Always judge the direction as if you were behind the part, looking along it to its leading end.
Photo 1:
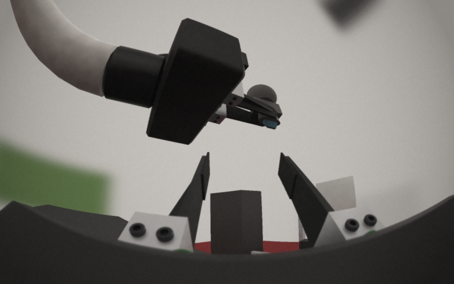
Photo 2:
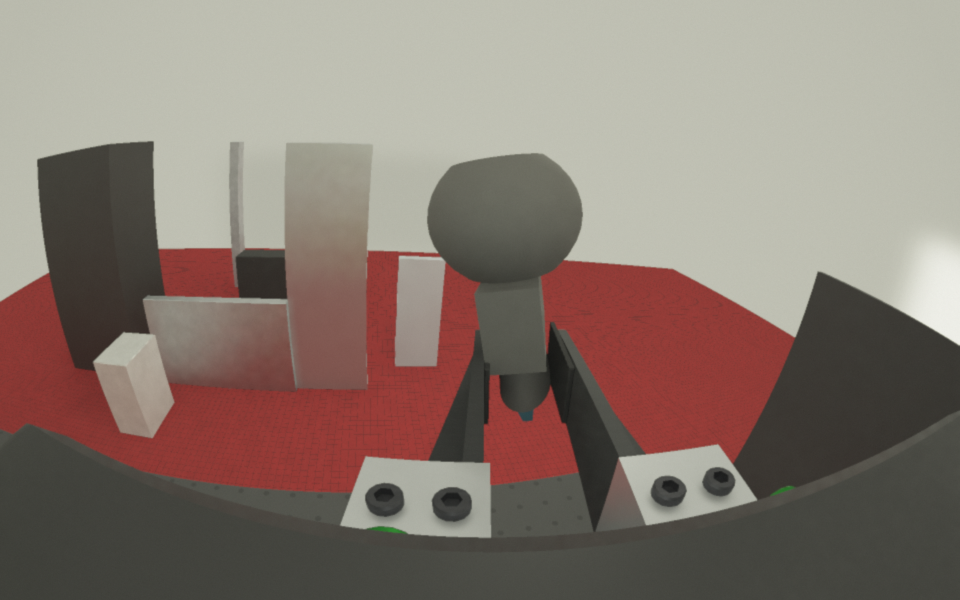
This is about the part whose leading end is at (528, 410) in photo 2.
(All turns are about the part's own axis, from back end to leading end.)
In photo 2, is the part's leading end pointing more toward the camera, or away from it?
away
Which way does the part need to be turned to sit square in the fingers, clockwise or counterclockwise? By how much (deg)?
counterclockwise, 8°
